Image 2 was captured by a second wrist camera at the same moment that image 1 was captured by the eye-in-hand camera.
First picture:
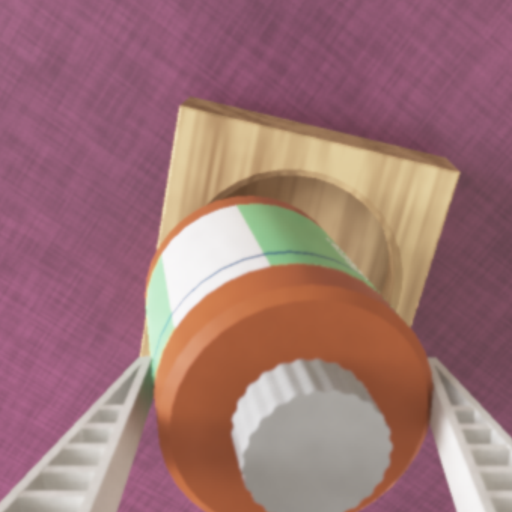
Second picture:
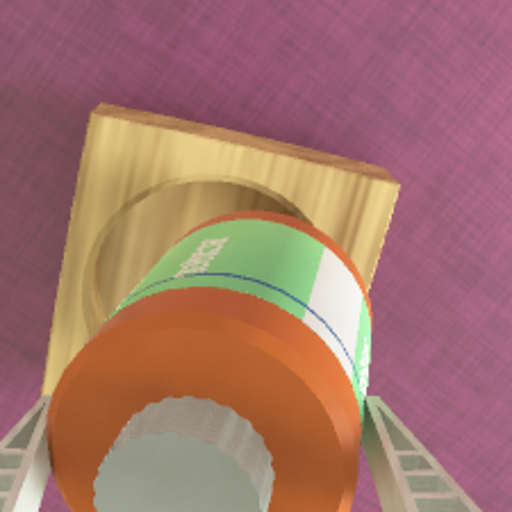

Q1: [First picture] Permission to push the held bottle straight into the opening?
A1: Not yet. Tilt the held bottle's rear end 11.7° left, pivoting on its leading end. Shift the held bottle 12.0 mm right. Then guide it straight in.
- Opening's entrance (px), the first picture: (290, 282)
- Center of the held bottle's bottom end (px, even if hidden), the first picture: (246, 292)
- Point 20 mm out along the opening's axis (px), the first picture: (290, 308)
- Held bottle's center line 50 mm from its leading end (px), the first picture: (282, 375)
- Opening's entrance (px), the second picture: (209, 299)
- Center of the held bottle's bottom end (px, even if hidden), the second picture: (259, 318)
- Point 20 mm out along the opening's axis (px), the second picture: (208, 330)
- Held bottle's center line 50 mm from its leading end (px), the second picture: (217, 414)
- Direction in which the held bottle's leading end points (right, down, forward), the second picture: [0.19, -0.42, 0.89]
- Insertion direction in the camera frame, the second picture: [-0.01, -0.43, 0.90]
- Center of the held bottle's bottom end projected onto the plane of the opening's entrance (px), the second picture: (257, 303)
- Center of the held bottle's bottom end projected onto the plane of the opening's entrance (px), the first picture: (248, 279)
